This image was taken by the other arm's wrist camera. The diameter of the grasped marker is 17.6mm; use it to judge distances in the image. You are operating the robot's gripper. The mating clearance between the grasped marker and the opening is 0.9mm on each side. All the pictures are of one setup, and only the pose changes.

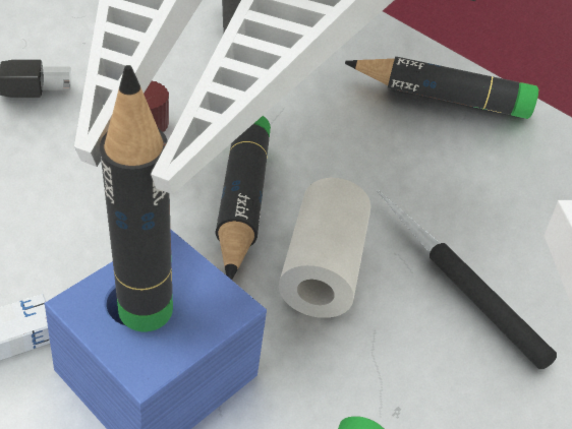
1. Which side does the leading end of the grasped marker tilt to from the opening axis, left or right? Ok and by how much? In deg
2° right
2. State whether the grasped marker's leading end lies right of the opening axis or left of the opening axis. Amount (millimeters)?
3.2 mm right
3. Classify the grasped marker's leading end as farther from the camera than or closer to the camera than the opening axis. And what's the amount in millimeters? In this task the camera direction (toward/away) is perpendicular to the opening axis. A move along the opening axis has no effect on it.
5.3 mm closer
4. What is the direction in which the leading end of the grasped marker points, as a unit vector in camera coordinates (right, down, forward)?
[-0.02, 0.71, 0.70]
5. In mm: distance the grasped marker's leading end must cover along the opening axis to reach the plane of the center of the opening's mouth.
2.0 mm

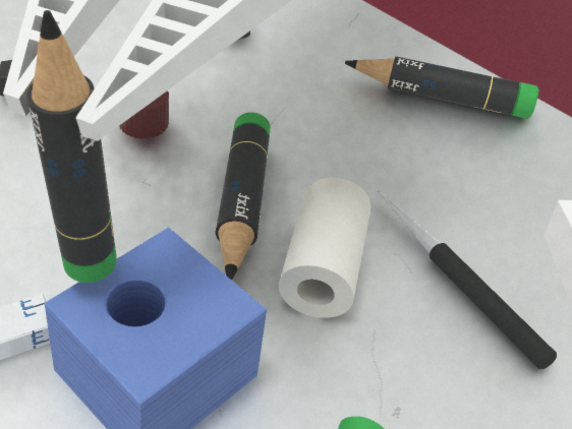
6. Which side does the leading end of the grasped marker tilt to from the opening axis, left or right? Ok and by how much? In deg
3° right
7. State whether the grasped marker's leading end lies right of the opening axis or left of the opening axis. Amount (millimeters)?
14.2 mm left
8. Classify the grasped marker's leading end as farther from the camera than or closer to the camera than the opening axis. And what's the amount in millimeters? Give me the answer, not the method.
10.5 mm farther
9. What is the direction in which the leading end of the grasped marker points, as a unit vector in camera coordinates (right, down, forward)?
[-0.01, 0.70, 0.72]
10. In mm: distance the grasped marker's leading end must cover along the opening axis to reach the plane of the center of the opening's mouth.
8.9 mm

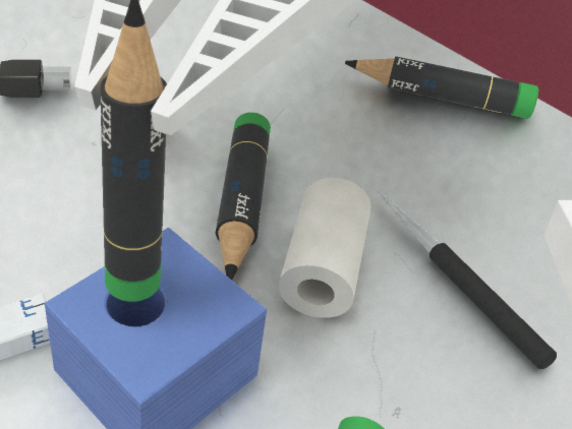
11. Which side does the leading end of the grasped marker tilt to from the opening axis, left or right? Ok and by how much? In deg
1° left
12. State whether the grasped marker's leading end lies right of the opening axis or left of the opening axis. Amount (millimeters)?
0.8 mm left
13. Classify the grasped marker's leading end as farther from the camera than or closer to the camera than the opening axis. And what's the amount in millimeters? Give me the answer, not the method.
1.9 mm closer
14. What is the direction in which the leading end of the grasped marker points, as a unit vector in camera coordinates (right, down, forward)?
[-0.07, 0.78, 0.62]
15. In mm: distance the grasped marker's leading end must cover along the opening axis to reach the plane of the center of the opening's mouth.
11.9 mm

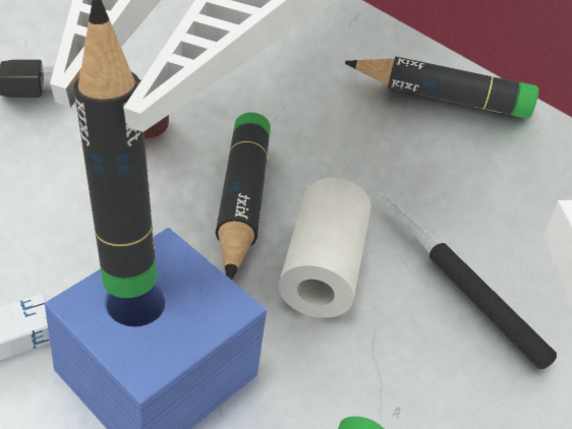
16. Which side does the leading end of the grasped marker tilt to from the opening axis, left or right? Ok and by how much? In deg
3° right
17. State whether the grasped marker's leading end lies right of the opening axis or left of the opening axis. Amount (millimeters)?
1.7 mm left
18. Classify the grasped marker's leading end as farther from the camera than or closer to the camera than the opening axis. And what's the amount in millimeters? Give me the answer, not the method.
1.6 mm farther
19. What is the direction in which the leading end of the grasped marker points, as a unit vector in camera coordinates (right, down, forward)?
[0.02, 0.80, 0.60]
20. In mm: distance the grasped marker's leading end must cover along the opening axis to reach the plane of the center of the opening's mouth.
9.0 mm

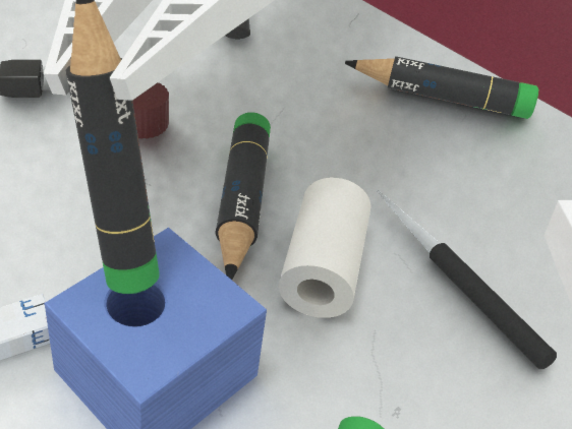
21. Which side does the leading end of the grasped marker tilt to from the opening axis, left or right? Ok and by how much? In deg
7° right
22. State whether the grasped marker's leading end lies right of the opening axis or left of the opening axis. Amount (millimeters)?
0.6 mm left
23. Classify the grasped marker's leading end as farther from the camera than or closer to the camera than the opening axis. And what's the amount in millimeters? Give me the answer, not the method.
3.8 mm farther
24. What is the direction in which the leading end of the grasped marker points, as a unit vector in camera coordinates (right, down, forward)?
[0.10, 0.89, 0.44]
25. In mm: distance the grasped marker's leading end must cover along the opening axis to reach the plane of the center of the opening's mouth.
6.5 mm

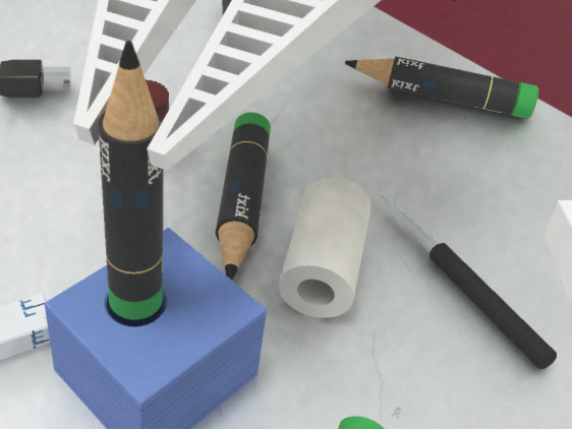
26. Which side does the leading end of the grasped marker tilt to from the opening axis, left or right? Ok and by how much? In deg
0°
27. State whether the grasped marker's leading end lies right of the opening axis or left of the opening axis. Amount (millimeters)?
0.0 mm
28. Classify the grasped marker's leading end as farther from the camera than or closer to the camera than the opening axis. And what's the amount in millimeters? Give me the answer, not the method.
0.0 mm
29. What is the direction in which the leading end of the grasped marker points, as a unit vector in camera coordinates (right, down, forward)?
[-0.05, 0.76, 0.65]
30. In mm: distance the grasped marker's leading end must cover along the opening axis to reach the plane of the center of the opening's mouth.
0.8 mm

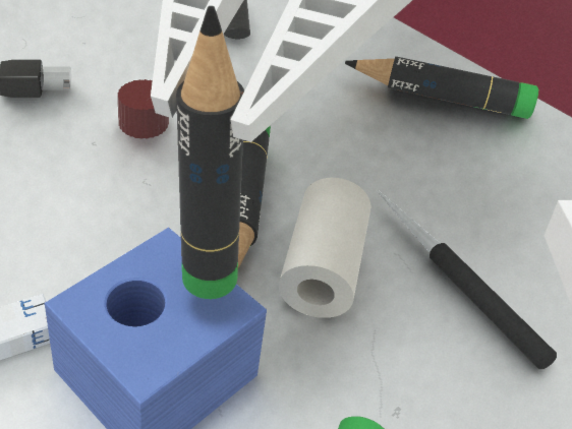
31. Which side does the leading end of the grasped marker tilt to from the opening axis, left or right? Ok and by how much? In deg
2° right
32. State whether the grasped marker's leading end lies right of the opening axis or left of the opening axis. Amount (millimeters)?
23.8 mm right
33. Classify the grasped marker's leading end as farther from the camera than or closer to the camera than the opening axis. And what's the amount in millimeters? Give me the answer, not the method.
1.7 mm closer
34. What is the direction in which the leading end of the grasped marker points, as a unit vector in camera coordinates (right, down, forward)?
[-0.01, 0.74, 0.67]
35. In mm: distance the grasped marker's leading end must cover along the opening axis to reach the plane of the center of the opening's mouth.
13.8 mm

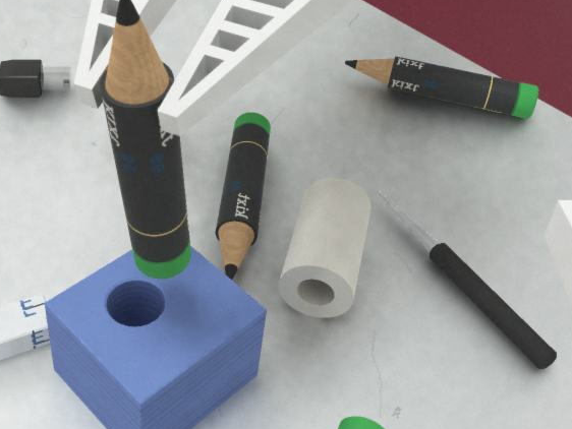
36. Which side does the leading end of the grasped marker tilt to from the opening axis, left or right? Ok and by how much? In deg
5° right
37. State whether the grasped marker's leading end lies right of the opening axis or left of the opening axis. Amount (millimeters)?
8.8 mm right
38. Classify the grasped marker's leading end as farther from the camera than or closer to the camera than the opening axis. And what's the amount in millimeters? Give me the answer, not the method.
2.7 mm closer
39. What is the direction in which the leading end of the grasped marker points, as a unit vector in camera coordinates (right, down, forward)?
[0.03, 0.65, 0.76]
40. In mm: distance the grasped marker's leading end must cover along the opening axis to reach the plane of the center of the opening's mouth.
24.8 mm
